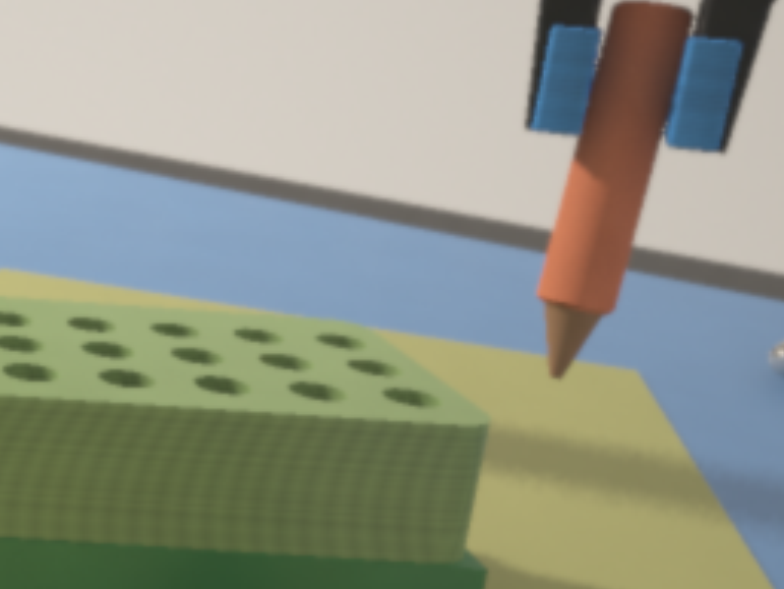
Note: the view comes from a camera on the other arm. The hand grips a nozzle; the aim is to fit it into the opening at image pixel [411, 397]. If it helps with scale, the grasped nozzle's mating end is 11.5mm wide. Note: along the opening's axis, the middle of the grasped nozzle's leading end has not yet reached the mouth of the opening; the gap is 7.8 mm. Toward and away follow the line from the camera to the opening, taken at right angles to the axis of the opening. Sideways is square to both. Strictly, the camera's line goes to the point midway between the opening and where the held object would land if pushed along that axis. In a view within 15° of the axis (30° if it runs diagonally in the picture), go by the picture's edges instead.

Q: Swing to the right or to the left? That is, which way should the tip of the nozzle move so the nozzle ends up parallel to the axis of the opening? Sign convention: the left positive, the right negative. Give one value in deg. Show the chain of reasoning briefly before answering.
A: Tip at x=555, y=377
50 mm back along its center line: x=617, y=144
If it were straight, that would be at x=604, y=143
The difference has a component of 15.0 px to the right
At about 5.56 px/mm, that's 15.0 / 5.56 = 2.7 mm
Its top leans asin(2.7 / 50) = 3° that way, so its tip points to the left
Answer: -3
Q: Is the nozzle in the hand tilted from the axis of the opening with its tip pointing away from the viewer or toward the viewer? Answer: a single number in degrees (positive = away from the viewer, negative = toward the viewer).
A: -8
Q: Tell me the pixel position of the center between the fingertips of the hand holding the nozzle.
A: x=622, y=136
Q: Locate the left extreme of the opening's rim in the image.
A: x=382, y=391
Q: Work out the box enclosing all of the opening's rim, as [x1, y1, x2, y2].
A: [381, 388, 442, 407]
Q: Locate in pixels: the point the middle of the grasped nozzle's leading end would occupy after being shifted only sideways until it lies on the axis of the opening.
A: x=418, y=363
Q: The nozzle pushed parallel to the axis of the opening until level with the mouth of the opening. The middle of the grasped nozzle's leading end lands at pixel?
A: x=547, y=412
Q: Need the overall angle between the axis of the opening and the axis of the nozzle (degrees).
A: 8
